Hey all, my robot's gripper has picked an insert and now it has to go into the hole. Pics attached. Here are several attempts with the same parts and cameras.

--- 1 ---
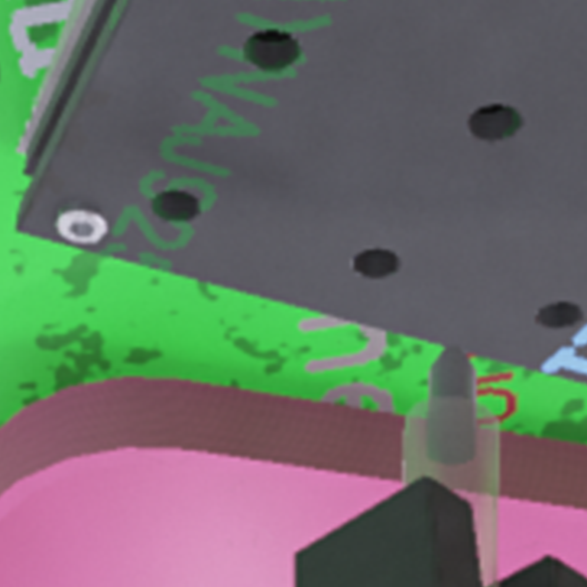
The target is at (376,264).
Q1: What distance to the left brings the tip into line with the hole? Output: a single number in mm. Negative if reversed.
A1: 6.8
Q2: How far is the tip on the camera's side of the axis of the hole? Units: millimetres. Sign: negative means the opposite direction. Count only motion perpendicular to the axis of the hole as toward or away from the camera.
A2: 5.3
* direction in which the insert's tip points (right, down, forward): [0.12, -0.76, 0.64]

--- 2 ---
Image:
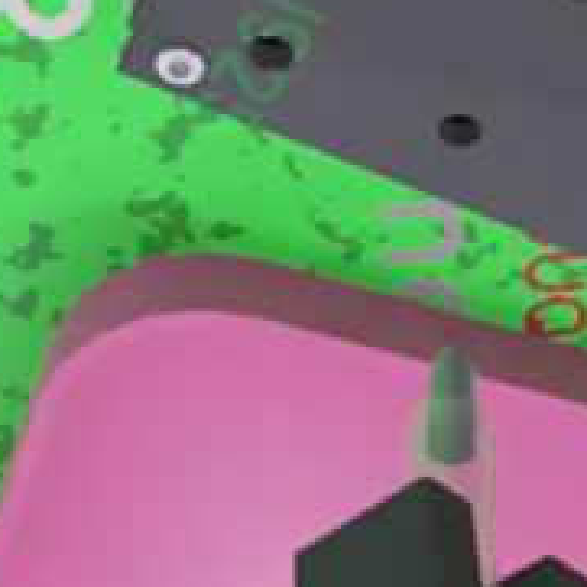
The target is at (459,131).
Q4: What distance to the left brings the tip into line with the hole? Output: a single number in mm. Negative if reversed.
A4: 0.0
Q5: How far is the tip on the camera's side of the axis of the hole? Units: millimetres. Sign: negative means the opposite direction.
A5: 0.0
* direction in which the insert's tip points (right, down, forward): [0.12, -0.76, 0.64]

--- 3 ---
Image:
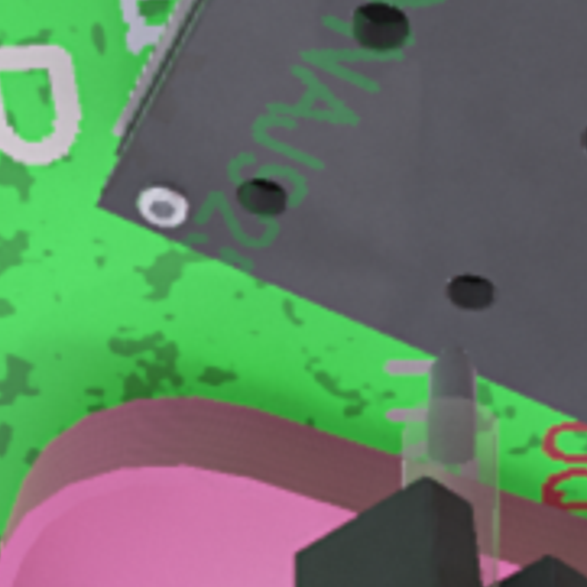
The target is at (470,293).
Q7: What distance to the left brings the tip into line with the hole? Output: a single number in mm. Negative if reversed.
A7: -1.0
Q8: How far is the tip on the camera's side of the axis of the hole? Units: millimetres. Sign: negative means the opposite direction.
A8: -0.9
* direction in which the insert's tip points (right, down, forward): [0.12, -0.76, 0.64]
